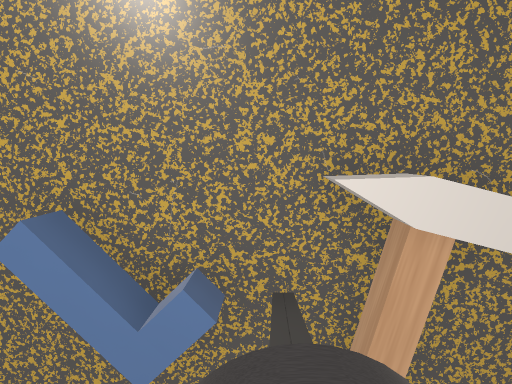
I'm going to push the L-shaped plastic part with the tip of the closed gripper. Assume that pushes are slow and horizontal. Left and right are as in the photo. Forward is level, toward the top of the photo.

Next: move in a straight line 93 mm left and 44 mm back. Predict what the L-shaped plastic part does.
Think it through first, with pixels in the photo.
The push goes from (282, 296) to (142, 356).
In the photo, it goes mostly left.
The center of mass is at (119, 299). Projected to the push's height, it's at (125, 294).
The push's line passes below the center of mass.
Pushing left, below the center of mass, turns it clockwise.
Answer: It slides, and turns clockwise by about 10° (seen from above).
